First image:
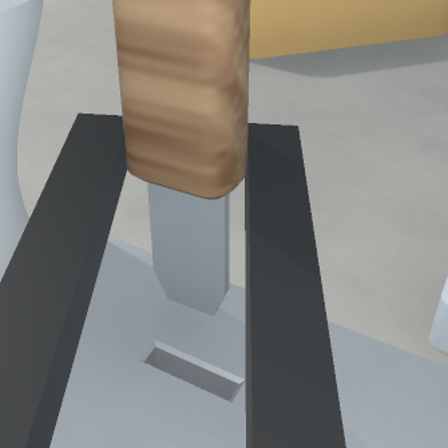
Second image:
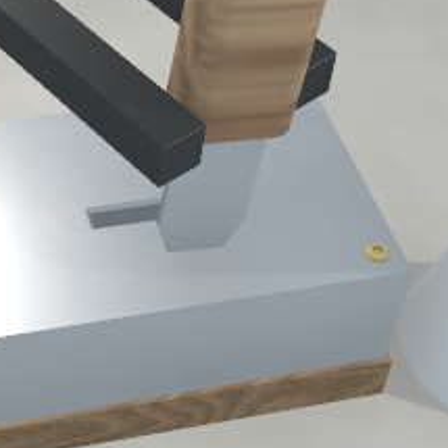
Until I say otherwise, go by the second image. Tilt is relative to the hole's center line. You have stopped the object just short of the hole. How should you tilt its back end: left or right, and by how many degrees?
Left, 3°
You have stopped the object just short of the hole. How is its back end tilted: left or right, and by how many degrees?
Right, 3°
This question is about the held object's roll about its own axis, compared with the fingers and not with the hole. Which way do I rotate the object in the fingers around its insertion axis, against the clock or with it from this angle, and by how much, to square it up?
Against the clock, 26°
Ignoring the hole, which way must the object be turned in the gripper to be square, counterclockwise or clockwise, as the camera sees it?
It must be turned counterclockwise in the gripper.
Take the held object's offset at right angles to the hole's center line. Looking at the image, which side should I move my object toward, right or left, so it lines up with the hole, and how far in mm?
Left, 12 mm
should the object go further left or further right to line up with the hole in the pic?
further left
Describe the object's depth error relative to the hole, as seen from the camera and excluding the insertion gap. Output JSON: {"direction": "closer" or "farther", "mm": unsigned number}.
{"direction": "closer", "mm": 10}
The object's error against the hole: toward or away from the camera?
Toward
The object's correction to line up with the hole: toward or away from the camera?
Away
